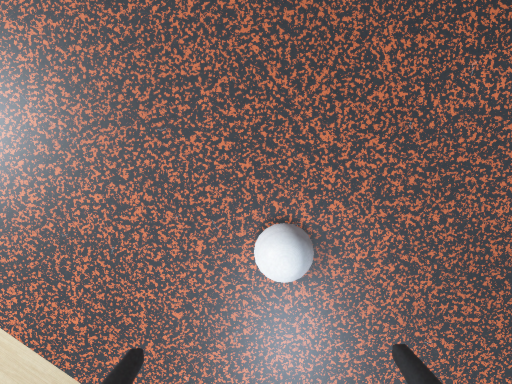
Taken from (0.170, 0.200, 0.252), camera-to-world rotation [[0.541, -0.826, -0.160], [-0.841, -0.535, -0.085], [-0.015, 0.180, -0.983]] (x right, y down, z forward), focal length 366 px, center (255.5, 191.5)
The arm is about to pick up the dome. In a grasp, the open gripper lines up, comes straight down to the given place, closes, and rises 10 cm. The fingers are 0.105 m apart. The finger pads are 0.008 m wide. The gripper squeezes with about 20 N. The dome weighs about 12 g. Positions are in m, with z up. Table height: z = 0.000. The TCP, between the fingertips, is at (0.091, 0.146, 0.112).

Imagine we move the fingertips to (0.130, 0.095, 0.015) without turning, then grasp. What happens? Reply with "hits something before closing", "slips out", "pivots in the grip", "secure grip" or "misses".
hits something before closing

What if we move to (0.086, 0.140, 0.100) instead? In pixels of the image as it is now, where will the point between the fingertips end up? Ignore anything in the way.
(270, 351)

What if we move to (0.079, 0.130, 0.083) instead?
(279, 351)

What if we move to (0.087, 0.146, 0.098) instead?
(261, 342)

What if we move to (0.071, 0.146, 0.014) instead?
(249, 288)
